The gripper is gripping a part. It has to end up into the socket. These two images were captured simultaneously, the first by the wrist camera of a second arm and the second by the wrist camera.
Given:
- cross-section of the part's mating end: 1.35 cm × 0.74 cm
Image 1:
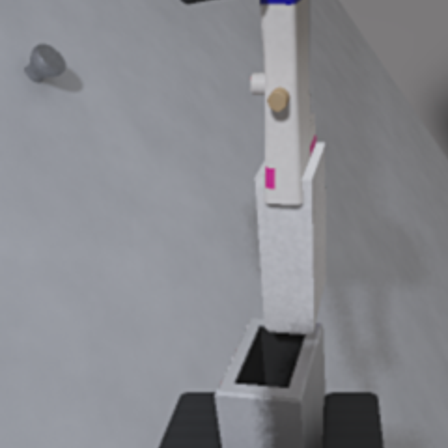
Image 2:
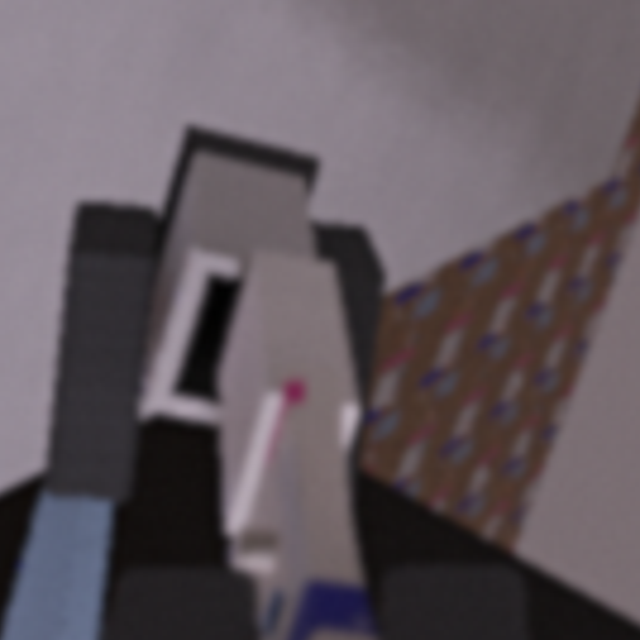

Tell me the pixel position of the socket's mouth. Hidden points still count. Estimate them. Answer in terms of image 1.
(273,354)
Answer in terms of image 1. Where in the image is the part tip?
(297,309)
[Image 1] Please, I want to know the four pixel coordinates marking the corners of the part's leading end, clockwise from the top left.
(283,286), (322,289), (312,334), (268,331)
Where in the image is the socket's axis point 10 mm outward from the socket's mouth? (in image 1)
(268,299)
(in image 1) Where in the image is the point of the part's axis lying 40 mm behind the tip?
(288,53)
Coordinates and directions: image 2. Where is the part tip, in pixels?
(275,311)
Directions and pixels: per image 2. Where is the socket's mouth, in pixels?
(229,342)
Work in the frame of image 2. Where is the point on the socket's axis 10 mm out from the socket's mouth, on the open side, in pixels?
(229,396)
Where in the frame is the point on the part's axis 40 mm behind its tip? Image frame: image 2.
(304,590)
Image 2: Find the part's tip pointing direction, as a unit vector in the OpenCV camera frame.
[-0.17, -0.40, 0.90]
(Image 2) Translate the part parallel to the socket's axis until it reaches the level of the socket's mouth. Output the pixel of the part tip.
(273,291)
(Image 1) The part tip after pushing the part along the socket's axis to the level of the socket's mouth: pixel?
(298,330)
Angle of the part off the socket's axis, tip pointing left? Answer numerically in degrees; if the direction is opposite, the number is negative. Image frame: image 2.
1
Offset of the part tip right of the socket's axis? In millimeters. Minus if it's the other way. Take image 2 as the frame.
4.5
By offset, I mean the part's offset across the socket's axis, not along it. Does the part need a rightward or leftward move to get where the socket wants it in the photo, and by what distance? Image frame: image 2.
Leftward, 4.5 mm
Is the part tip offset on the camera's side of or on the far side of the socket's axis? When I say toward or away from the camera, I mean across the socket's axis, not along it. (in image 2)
Camera's side
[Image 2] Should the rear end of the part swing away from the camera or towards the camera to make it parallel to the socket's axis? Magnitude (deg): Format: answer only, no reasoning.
Towards, 2°
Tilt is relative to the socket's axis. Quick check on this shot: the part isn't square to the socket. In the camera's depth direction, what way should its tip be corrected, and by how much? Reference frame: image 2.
Away from the camera, 2°
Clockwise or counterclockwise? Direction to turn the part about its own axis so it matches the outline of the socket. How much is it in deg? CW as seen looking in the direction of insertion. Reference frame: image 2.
Clockwise, 2°
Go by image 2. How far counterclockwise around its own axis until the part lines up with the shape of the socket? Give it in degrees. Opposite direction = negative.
-2
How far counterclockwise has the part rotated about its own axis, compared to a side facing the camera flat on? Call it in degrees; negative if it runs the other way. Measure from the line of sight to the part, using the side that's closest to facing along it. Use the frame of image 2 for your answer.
-19
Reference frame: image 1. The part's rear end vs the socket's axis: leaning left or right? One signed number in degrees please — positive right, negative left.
1
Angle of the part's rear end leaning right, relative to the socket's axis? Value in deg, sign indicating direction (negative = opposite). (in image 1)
1
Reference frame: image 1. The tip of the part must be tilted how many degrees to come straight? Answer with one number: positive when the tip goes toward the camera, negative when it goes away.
+2°
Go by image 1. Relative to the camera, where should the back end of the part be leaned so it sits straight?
Away from the camera
